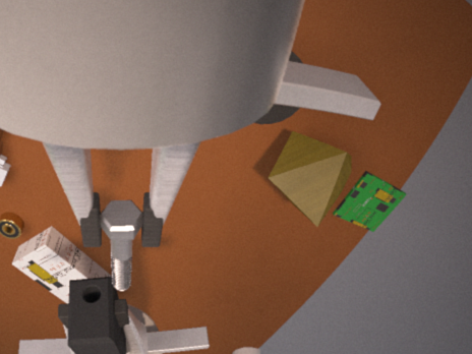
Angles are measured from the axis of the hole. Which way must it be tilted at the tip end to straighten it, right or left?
right

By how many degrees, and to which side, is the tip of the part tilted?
7° to the left

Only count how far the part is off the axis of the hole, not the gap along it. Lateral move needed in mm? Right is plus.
-14.4 mm

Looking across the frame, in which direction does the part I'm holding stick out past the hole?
To the right.

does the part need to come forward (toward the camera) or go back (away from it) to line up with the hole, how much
back, 11.3 mm
